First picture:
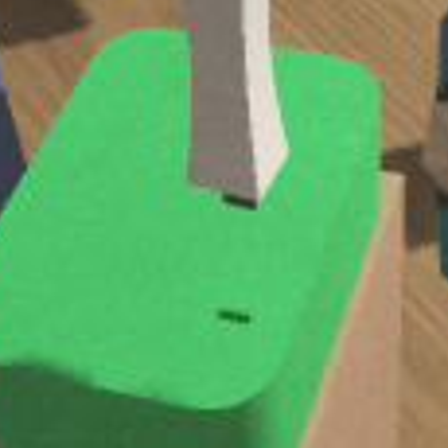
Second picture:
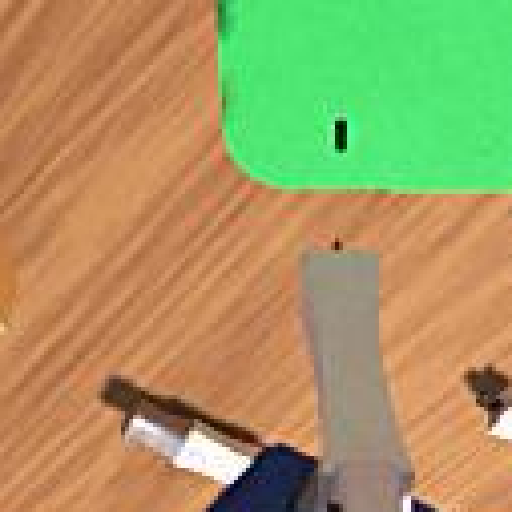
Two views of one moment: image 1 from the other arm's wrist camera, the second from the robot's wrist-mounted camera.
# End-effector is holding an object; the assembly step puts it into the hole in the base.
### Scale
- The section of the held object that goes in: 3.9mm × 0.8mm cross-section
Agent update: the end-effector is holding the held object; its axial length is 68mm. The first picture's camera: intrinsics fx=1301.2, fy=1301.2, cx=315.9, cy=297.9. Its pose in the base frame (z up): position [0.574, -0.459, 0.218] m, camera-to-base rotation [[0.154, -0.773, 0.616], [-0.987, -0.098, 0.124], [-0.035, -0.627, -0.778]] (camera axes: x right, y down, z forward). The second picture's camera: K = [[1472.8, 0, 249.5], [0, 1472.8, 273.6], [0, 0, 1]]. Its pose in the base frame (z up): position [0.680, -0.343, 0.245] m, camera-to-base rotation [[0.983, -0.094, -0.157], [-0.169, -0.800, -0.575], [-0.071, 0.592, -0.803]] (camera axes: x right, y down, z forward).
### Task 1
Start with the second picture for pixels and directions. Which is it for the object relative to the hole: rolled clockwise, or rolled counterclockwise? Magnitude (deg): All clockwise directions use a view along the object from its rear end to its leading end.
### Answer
Can't tell exactly from this view: probably between 8° clockwise and 22° counterclockwise. A closer look or another angle would help.
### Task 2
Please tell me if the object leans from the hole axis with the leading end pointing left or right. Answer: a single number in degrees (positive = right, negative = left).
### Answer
-5
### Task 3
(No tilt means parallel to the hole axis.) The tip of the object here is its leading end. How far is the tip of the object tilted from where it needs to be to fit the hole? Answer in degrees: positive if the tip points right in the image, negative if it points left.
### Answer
-5°
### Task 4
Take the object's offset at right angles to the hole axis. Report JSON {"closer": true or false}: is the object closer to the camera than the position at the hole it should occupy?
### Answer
{"closer": false}
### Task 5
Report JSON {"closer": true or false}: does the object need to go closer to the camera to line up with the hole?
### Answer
{"closer": true}
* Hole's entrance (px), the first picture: (232, 316)
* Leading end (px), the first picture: (240, 205)
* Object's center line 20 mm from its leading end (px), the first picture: (229, 48)
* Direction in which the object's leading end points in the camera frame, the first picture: [0.01, 0.69, 0.72]
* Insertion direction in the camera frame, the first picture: [0.04, 0.63, 0.78]
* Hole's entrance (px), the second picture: (340, 135)
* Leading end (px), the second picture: (336, 253)
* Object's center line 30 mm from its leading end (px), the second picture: (357, 449)
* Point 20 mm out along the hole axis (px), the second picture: (335, 234)
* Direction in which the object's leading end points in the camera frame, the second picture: [-0.02, -0.59, 0.80]
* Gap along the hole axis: 19.9 mm
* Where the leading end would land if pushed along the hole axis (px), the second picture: (340, 154)
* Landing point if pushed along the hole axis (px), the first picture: (253, 320)
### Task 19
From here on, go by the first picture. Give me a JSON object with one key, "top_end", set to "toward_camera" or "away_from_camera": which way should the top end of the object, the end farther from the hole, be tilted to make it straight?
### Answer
{"top_end": "toward_camera"}
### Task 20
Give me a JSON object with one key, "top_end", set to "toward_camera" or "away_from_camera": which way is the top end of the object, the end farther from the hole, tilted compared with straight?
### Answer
{"top_end": "away_from_camera"}
